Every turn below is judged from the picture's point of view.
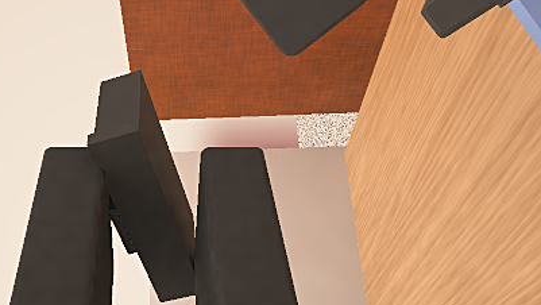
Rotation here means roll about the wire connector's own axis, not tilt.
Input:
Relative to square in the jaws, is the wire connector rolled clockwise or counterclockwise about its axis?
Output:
counterclockwise
